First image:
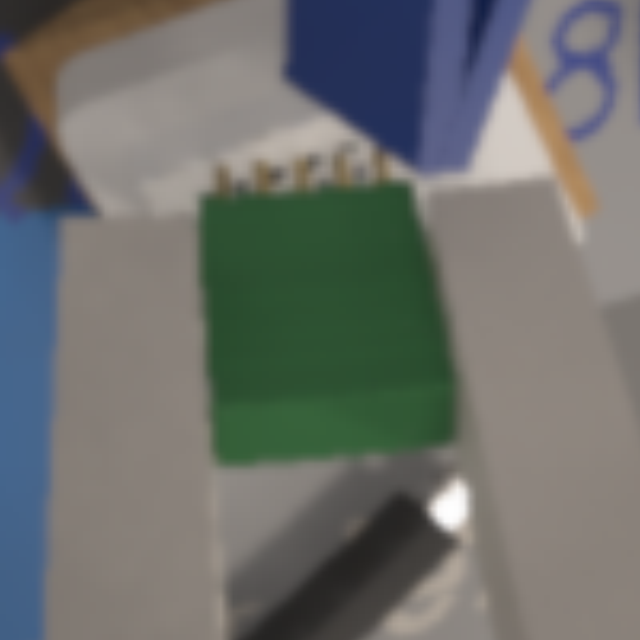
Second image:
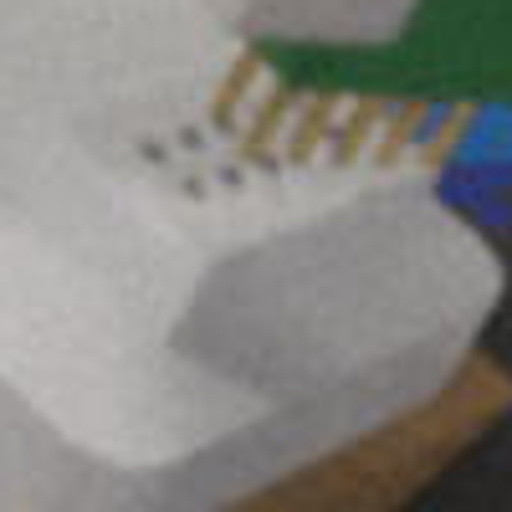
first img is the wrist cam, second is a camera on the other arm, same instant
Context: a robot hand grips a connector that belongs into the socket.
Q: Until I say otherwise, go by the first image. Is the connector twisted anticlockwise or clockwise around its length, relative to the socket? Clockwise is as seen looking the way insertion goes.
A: Clockwise
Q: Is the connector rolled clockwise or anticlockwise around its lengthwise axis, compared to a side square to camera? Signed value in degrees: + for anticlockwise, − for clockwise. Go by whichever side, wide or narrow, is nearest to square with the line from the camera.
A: -3
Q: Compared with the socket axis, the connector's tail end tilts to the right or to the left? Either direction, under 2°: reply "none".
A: Left
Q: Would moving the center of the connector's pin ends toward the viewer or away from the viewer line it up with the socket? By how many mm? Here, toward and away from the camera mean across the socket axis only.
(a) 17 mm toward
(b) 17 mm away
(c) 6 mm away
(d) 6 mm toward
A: c
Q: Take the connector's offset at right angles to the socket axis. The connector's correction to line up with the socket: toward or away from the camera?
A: Away
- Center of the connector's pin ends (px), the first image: [300, 174]
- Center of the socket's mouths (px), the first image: [283, 187]
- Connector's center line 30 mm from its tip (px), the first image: [331, 406]
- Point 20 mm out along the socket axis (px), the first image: [319, 323]
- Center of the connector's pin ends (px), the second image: [323, 141]
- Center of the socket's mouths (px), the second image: [250, 142]
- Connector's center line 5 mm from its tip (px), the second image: [362, 75]
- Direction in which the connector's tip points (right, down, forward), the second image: [-0.42, 0.76, 0.49]
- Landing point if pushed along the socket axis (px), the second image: [285, 211]
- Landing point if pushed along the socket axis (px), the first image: [290, 139]
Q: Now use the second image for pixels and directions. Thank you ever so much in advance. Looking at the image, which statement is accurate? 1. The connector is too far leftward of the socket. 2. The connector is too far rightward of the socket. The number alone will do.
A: 2
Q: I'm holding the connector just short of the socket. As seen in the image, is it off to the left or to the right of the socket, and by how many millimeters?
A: To the right, 4 mm
